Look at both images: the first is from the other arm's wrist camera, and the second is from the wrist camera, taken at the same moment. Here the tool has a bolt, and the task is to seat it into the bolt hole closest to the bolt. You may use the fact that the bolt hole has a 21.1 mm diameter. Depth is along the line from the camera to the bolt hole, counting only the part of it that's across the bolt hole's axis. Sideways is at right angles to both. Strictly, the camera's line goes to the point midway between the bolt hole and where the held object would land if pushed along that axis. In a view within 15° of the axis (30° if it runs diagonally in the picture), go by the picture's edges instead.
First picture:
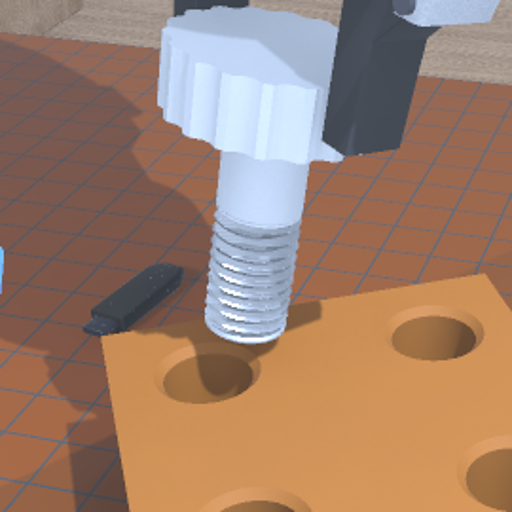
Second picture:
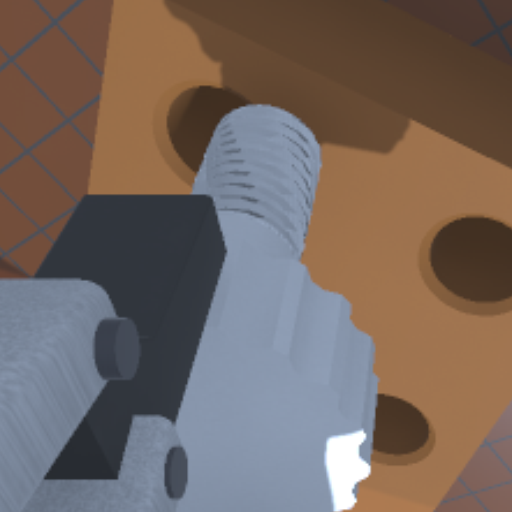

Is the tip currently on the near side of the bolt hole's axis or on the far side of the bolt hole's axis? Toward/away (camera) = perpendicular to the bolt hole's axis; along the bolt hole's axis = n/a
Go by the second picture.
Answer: Near side
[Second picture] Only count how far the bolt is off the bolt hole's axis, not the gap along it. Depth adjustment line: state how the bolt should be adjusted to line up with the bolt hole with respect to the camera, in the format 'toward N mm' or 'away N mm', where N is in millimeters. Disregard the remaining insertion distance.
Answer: away 11.0 mm
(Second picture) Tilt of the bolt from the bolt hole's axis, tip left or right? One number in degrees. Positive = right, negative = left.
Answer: -11
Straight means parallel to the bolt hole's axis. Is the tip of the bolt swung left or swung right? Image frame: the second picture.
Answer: It's swung left.
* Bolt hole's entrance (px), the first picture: (207, 371)
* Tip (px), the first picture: (245, 323)
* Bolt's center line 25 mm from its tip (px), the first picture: (256, 231)
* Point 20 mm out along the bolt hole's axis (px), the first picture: (198, 299)
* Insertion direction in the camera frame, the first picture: [-0.01, 0.82, 0.58]
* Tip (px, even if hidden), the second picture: (267, 150)
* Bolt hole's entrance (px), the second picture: (215, 143)
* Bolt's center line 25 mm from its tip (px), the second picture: (243, 236)
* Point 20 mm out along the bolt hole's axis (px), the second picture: (171, 196)
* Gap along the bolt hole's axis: 6.5 mm
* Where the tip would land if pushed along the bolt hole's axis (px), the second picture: (279, 134)
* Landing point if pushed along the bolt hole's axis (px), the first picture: (247, 345)
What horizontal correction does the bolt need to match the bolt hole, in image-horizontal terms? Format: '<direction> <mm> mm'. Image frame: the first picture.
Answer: left 10.1 mm
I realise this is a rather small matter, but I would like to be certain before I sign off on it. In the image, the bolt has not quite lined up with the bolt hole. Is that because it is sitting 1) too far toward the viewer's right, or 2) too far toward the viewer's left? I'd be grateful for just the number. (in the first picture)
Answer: 1
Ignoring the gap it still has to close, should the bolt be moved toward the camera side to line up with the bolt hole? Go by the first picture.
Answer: Yes
